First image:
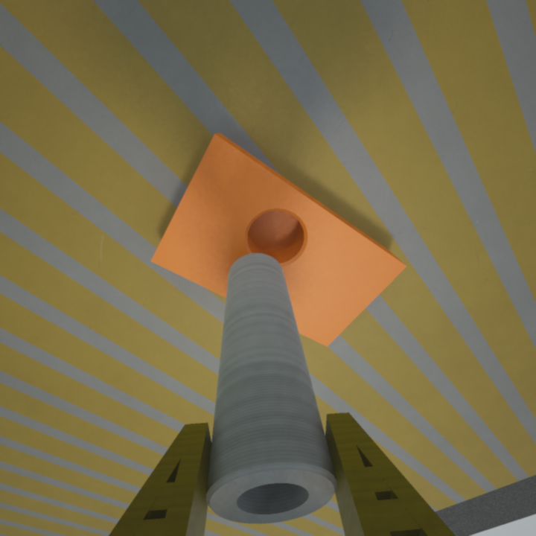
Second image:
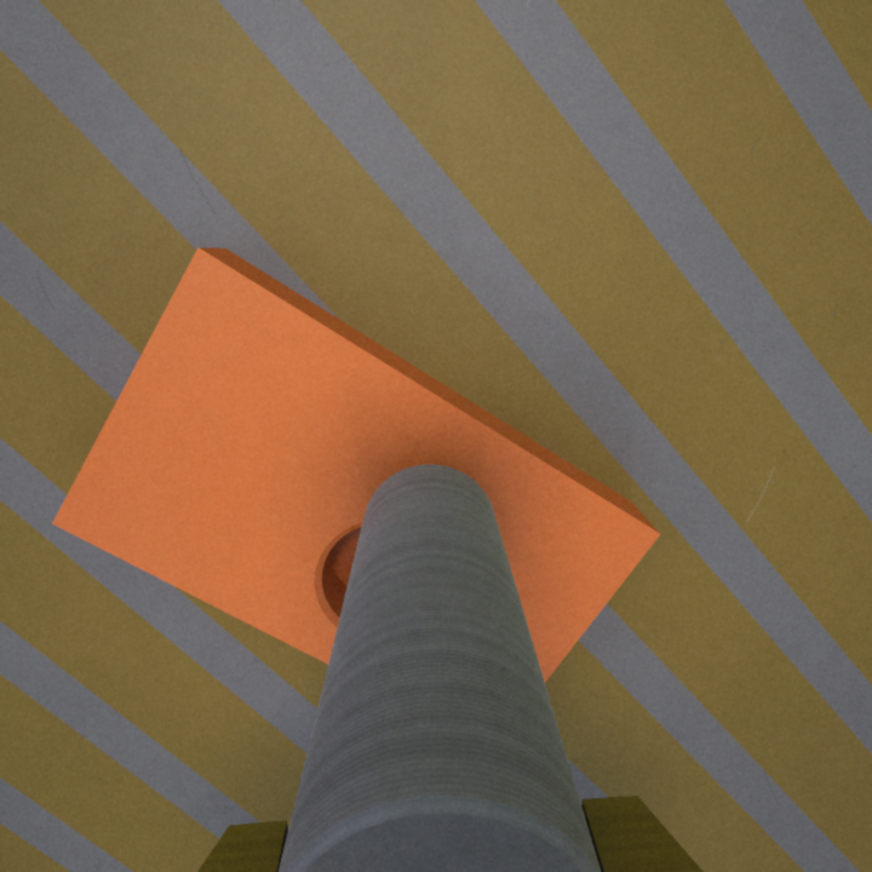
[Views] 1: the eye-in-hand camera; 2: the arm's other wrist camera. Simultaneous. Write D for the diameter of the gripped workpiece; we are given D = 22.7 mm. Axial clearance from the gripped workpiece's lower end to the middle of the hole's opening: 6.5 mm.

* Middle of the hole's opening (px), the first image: (276, 239)
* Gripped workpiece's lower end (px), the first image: (256, 277)
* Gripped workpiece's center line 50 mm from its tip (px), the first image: (264, 387)
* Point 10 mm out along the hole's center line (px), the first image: (278, 249)
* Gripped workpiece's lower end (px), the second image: (429, 527)
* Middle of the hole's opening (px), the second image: (384, 583)
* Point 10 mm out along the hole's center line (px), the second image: (382, 611)
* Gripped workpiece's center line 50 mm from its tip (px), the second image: (434, 725)
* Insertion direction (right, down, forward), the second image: [-0.05, -0.27, 0.96]
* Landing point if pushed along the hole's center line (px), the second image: (428, 512)
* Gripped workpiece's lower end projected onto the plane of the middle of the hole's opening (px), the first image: (256, 270)
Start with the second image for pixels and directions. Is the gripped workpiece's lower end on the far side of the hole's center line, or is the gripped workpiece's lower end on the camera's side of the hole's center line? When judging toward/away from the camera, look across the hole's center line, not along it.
Camera's side
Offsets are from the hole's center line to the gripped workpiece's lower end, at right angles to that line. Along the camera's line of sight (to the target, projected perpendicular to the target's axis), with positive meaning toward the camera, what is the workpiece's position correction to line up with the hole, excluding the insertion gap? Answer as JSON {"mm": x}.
{"mm": -14.1}
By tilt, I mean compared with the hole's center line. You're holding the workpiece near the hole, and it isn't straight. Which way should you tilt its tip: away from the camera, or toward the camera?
toward
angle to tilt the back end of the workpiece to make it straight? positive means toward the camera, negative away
-2°
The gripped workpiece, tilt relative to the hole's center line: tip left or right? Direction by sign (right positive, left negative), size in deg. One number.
+2
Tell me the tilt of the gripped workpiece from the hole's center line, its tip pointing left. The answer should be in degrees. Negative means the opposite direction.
-2
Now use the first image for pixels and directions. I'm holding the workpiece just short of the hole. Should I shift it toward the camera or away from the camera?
I should shift it toward the camera.
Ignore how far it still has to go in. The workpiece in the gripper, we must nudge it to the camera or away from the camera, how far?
To the camera, 13.0 mm.
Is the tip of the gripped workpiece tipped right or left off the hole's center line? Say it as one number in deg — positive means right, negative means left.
-1
